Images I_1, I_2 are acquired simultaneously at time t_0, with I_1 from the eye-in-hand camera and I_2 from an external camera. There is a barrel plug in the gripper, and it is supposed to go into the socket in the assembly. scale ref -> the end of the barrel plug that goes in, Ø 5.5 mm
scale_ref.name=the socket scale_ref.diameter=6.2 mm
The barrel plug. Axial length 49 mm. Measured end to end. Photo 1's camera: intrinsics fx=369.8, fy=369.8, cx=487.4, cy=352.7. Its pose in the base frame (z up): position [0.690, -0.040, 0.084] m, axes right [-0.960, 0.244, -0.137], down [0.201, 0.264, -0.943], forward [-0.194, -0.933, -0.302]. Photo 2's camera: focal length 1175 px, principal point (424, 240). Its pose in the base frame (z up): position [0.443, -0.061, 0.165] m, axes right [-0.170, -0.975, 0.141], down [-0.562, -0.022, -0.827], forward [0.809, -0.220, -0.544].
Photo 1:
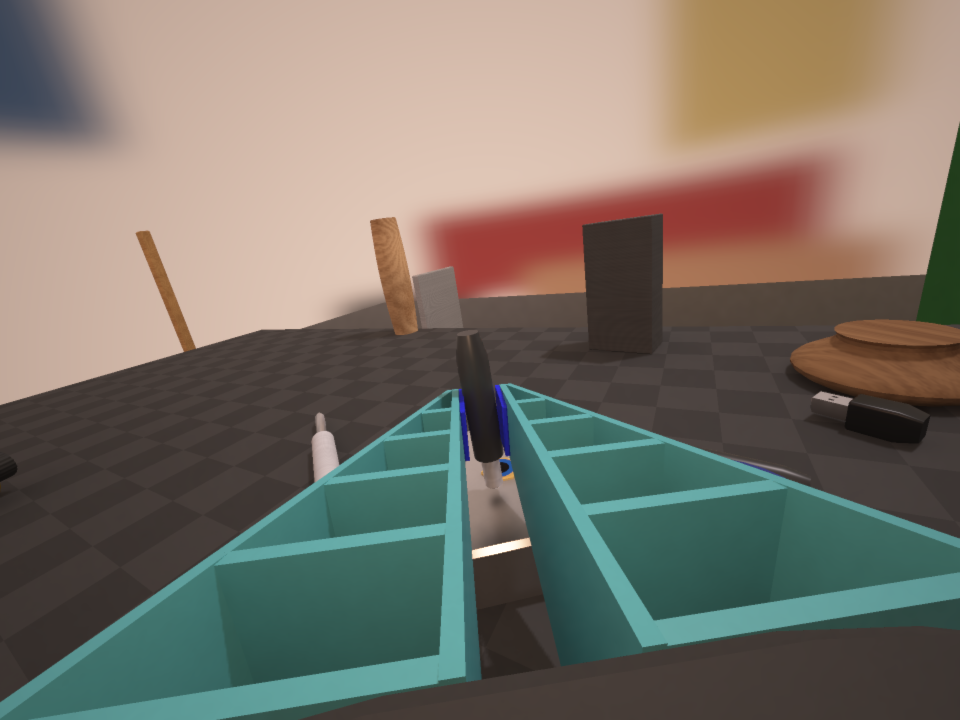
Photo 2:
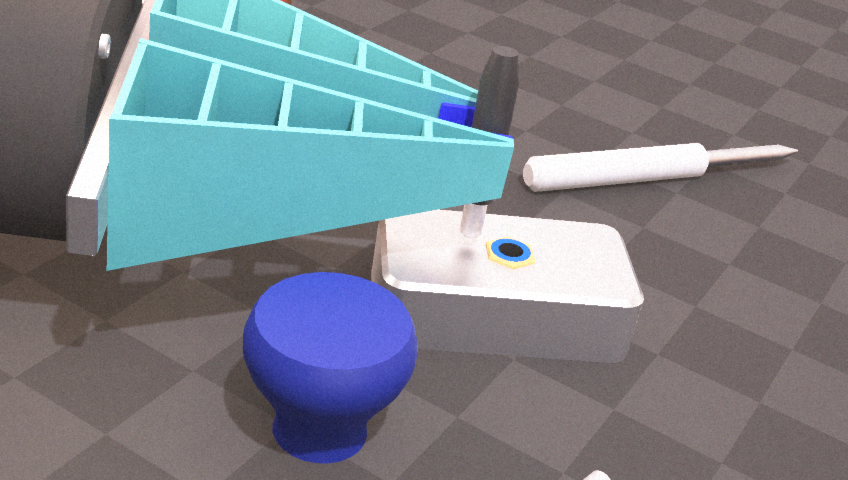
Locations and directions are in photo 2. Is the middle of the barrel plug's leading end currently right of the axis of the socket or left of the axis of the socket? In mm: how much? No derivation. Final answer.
10.5 mm left
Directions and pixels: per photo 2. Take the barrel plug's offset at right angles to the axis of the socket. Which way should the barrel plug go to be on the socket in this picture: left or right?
right
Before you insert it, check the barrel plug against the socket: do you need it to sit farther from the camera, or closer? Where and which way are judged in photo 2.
Closer
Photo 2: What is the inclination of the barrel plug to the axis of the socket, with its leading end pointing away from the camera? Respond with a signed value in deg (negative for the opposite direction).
-1
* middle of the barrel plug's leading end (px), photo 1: (494, 484)
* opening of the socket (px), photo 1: (500, 467)
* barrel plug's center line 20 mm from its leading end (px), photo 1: (484, 427)
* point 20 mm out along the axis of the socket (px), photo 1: (492, 414)
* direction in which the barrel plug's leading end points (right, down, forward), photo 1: [0.15, 0.94, 0.30]
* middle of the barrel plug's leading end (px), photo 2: (470, 234)
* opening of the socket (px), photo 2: (510, 250)
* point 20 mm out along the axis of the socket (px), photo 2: (526, 180)
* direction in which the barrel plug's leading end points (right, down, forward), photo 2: [-0.14, 0.84, 0.53]
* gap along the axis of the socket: 1.5 mm
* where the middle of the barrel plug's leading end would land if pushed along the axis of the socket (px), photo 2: (469, 239)
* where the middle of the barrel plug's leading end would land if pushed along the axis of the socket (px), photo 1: (495, 488)
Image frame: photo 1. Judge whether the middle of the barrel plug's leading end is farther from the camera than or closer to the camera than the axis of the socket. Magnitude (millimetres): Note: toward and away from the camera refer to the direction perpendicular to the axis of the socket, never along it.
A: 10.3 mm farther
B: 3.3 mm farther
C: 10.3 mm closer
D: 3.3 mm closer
C
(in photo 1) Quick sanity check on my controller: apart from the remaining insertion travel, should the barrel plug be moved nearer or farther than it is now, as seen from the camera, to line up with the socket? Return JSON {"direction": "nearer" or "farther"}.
{"direction": "farther"}
